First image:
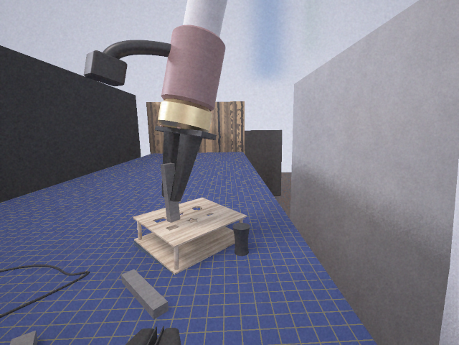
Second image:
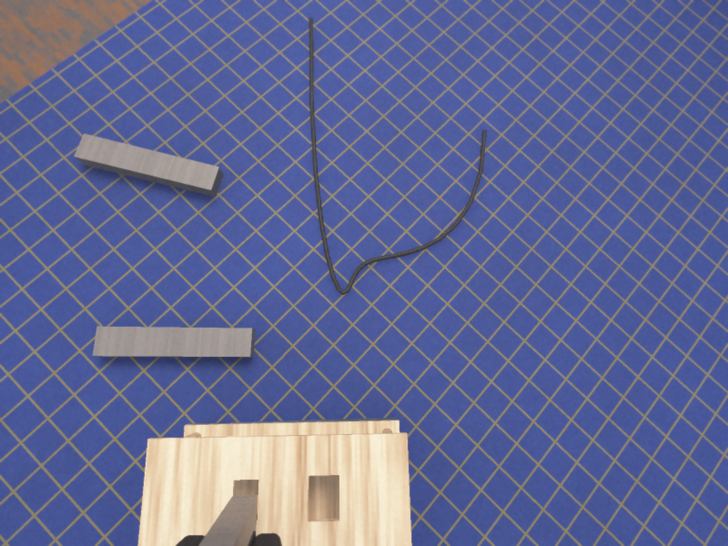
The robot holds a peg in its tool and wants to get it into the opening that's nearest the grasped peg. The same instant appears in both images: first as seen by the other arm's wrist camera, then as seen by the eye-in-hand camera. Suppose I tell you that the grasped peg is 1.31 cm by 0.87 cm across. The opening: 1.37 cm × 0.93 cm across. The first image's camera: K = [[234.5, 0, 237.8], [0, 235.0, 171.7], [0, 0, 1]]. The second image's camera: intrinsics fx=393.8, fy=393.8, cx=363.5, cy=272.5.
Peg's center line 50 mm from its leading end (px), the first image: [169, 179]
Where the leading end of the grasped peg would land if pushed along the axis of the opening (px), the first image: [173, 226]
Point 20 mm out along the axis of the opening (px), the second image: [227, 522]
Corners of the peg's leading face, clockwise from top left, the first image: [167, 221], [176, 217], [180, 219], [170, 222]
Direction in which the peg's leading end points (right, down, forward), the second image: [-0.12, 0.25, 0.96]
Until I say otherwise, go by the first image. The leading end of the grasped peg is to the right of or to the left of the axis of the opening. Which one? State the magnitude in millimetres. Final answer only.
Right, 1.5 mm
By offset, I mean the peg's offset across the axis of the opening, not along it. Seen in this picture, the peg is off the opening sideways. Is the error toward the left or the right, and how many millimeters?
Toward the right, 1.5 mm
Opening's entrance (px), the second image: [245, 500]
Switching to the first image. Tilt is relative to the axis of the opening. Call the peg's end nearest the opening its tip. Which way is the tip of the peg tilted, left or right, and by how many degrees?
Right, 5 degrees
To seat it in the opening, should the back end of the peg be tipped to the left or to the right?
right
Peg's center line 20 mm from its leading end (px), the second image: [231, 540]
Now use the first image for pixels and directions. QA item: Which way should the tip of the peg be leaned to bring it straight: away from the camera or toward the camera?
The tip should be leaned 4° away from the camera.
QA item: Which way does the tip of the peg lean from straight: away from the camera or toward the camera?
The tip leans 4° toward the camera.
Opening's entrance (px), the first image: [172, 227]
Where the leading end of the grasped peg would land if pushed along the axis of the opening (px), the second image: [249, 508]
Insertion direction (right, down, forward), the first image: [-0.04, 0.97, 0.23]
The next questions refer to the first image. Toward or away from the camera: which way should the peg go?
Toward the camera
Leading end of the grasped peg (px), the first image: [173, 220]
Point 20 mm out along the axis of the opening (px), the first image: [172, 211]
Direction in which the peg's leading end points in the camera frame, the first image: [0.06, 0.98, 0.18]
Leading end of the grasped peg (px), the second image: [243, 516]
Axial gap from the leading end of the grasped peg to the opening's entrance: 7.7 mm
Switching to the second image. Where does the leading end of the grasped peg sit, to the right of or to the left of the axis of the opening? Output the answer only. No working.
Right
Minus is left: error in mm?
1.8 mm
